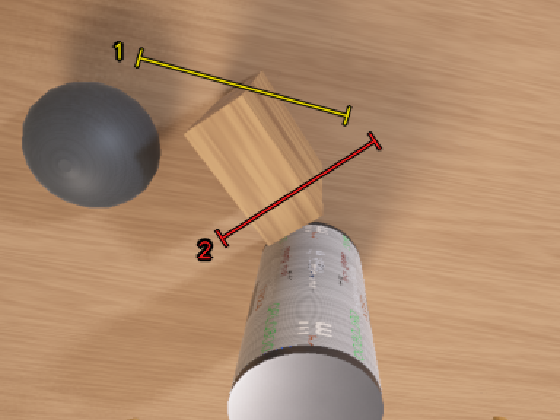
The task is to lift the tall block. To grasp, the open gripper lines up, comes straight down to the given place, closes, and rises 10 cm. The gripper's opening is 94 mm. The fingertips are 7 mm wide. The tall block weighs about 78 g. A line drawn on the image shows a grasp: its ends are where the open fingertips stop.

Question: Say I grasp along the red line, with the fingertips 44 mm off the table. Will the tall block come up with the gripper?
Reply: Yes.
